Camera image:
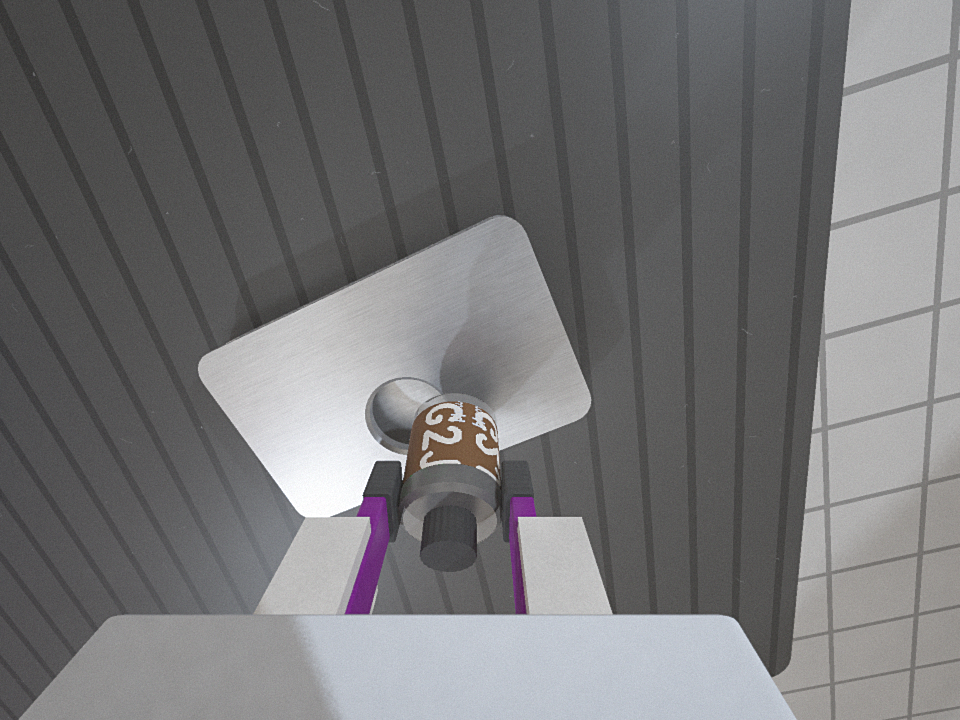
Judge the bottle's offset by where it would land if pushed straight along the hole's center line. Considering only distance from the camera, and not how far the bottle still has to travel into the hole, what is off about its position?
It is too close to the camera

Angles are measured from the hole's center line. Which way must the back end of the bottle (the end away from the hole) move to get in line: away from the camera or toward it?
Toward it

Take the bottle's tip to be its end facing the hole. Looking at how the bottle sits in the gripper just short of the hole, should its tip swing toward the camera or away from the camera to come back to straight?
Its tip should swing 14° away from the camera.

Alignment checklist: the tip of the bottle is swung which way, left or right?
left

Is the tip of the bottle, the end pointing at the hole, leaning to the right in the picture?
No

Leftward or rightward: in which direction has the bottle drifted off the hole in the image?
Rightward

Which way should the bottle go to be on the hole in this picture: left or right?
left

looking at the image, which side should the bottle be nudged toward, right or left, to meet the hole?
left
